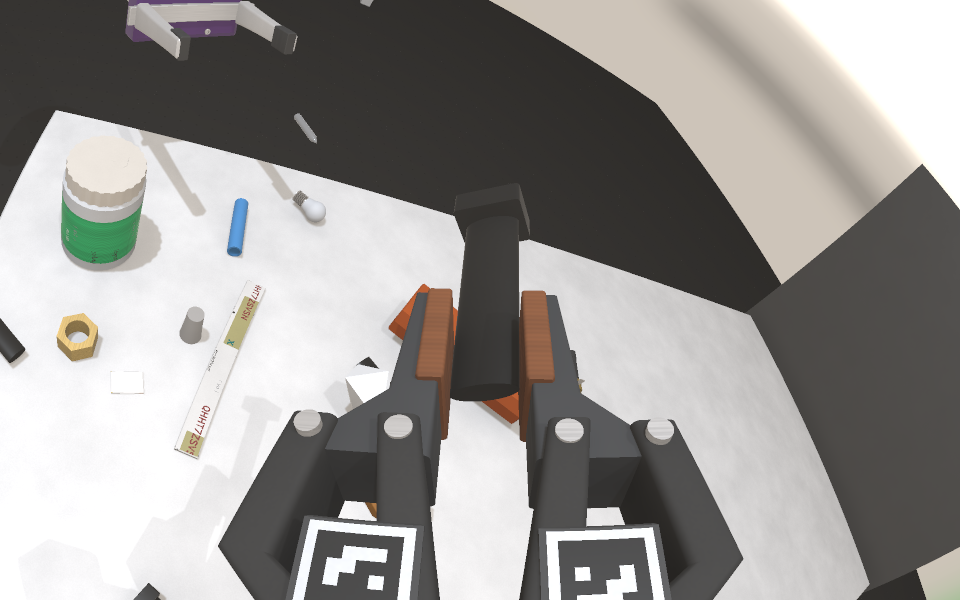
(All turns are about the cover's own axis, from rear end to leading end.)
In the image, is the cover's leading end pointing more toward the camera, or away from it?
Away

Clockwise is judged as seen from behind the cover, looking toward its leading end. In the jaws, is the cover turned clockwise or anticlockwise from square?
Anticlockwise
